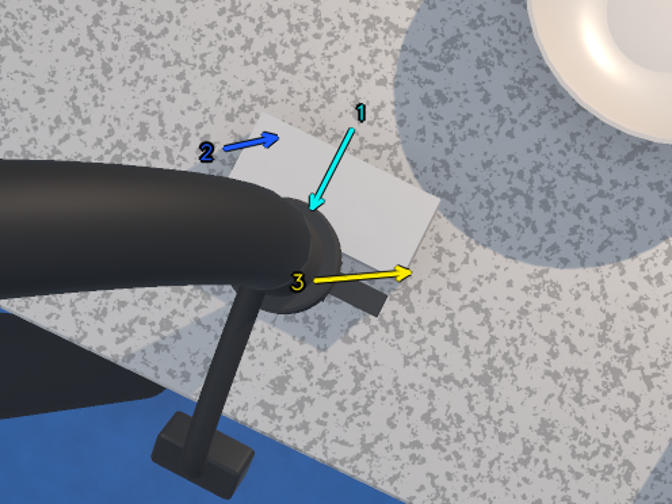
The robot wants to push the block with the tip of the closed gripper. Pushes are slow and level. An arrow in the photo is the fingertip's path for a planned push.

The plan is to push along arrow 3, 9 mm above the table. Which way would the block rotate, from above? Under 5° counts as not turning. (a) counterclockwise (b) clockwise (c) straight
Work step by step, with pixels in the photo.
The push goes from (315, 280) to (408, 272).
In the photo, it goes mostly right.
The center of mass is at (332, 199).
The push's line passes below the center of mass.
Pushing right, below the center of mass, turns it counterclockwise.
Answer: a
